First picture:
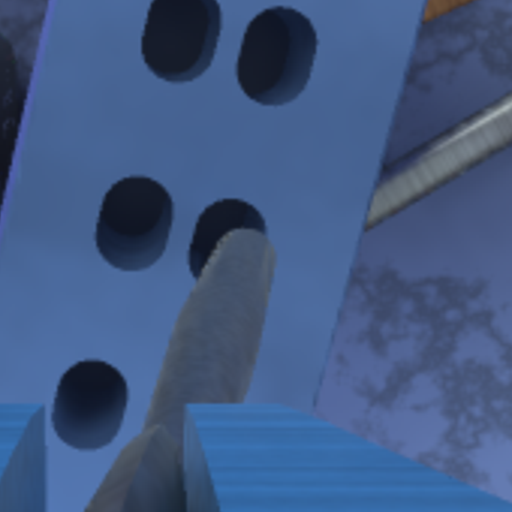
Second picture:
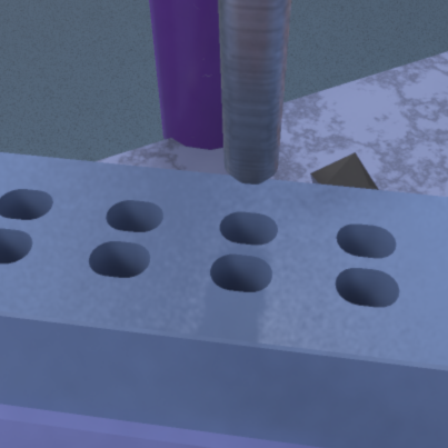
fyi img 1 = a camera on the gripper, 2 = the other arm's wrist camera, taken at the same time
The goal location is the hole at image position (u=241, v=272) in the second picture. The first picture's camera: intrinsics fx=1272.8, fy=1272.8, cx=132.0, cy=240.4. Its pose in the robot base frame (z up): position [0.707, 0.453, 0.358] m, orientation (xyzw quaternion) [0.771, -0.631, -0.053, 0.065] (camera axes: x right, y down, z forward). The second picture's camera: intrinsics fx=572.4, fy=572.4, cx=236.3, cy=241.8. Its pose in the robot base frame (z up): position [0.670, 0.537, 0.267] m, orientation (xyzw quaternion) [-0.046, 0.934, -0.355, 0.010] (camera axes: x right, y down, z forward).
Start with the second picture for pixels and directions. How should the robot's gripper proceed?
Swing the gripped component's tail end 8° to the far side, pivoting on its leading end. Move the gripped component 1.5 mm left and 16.5 mm to the near side. Then slide it straight in.
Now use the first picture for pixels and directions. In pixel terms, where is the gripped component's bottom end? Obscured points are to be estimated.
(242, 268)
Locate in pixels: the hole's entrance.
(134, 223)
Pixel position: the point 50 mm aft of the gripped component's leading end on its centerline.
(218, 337)
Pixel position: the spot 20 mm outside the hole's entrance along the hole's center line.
(134, 244)
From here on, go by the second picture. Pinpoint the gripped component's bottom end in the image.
(250, 175)
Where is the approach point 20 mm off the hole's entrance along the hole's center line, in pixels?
(243, 217)
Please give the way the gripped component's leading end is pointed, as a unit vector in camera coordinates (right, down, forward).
[0.01, 0.55, 0.83]
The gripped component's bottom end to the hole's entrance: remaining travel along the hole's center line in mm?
18.0 mm
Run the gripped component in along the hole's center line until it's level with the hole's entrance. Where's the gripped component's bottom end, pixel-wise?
(248, 225)
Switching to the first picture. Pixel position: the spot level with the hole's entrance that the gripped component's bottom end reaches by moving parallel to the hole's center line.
(233, 247)
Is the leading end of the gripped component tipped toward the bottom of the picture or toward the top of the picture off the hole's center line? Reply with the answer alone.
down
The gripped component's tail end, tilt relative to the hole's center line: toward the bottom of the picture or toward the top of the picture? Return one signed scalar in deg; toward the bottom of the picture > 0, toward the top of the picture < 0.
-2
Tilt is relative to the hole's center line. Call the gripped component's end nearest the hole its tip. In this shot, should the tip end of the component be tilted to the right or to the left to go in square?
It should be tilted to the left.
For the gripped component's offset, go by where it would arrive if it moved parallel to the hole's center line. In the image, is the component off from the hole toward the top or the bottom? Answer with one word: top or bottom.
bottom
